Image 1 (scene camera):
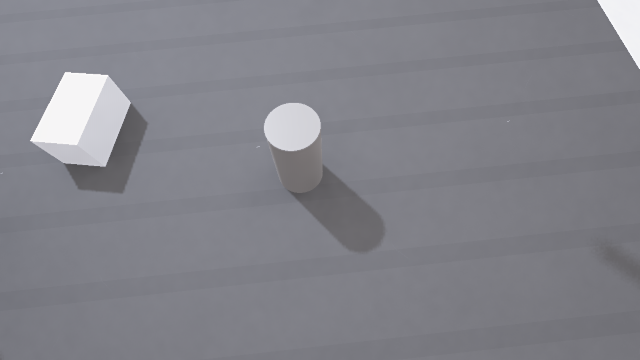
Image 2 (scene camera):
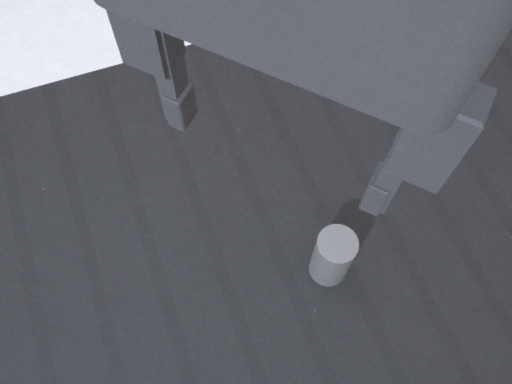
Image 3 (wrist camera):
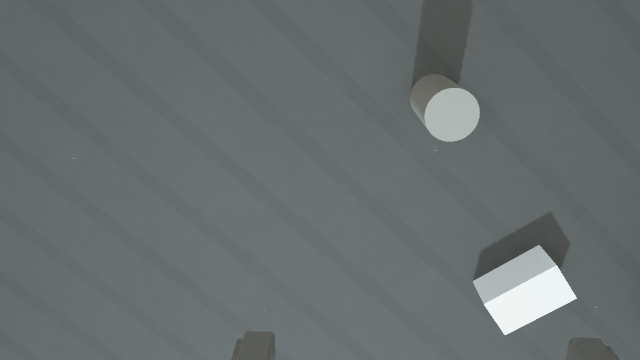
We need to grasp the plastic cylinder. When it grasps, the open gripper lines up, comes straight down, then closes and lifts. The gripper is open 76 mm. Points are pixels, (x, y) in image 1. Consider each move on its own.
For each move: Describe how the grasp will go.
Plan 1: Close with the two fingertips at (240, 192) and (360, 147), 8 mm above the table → It's held firmly, and lifts cleanly.
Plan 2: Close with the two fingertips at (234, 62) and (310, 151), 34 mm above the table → A finger hits the plastic cylinder on the way in.
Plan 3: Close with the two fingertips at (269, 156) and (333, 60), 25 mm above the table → A finger hits the plastic cylinder on the way in.
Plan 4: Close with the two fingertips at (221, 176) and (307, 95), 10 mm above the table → The fingers miss it, and close on air.
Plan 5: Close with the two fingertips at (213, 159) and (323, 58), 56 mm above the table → The fingers miss it, and close on air.
